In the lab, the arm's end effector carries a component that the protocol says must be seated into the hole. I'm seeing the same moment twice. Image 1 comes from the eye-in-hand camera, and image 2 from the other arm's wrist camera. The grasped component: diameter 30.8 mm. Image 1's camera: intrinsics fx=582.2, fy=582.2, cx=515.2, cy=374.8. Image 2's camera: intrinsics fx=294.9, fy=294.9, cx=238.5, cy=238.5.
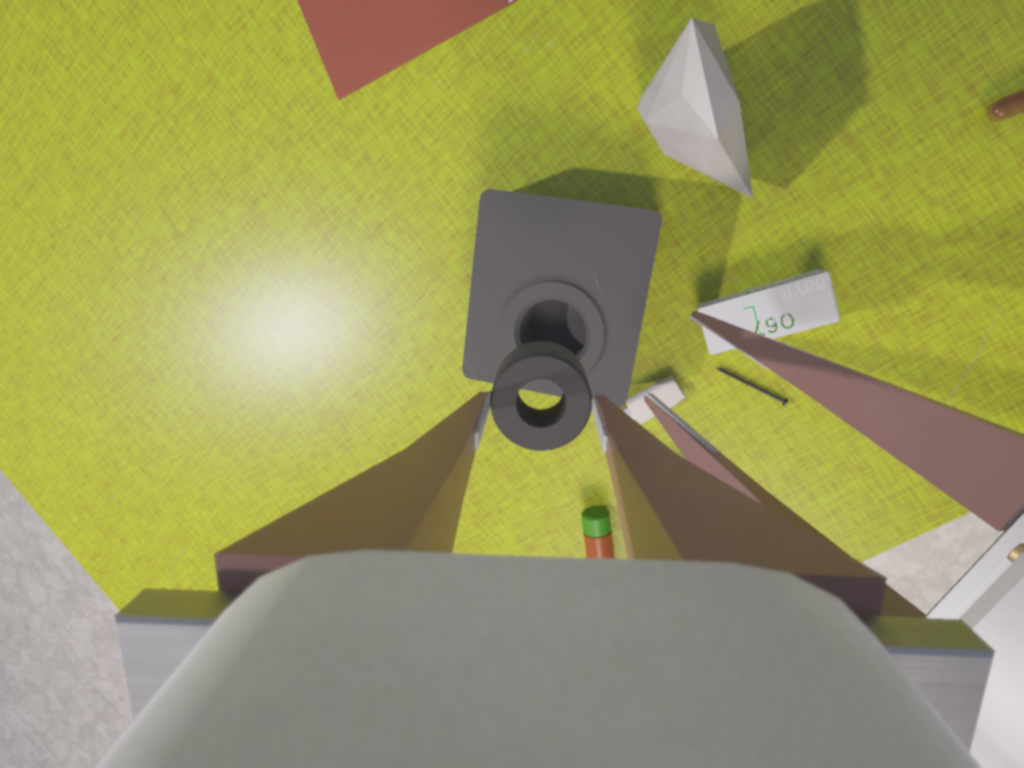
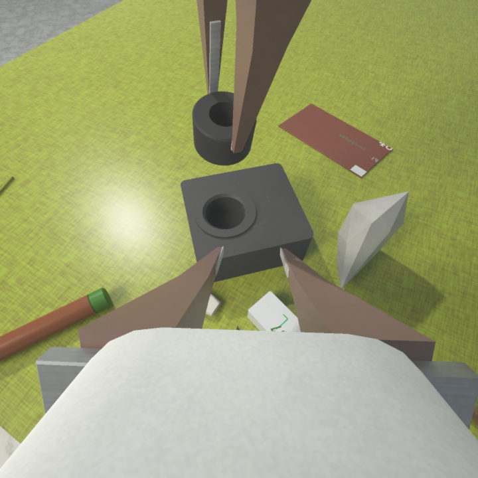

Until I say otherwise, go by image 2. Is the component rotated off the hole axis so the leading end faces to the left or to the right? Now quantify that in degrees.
left, 5°

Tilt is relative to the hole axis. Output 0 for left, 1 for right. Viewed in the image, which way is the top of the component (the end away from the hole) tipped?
1

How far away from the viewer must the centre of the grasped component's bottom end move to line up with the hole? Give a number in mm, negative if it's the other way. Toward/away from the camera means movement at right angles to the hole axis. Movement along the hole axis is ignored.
11

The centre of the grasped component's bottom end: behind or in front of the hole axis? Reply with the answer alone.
in front

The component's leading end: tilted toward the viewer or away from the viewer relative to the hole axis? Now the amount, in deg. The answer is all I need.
away, 11°

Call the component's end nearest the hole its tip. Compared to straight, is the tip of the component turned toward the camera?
No

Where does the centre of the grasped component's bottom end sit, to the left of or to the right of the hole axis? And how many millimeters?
right, 1 mm
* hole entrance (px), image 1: (551, 334)
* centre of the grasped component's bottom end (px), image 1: (540, 386)
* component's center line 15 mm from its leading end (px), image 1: (540, 399)
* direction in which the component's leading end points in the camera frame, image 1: [0.04, -0.24, 0.97]
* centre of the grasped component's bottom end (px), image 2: (222, 141)
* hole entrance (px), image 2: (225, 210)
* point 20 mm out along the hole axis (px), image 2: (224, 193)
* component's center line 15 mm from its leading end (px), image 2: (224, 120)
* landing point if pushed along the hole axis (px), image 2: (226, 222)
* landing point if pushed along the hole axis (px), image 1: (574, 341)

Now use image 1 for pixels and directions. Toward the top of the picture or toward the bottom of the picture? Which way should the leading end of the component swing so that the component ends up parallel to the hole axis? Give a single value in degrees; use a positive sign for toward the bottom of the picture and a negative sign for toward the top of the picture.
-1

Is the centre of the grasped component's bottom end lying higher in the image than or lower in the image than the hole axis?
lower

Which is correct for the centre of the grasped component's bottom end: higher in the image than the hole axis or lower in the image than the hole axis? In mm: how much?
lower, 3 mm
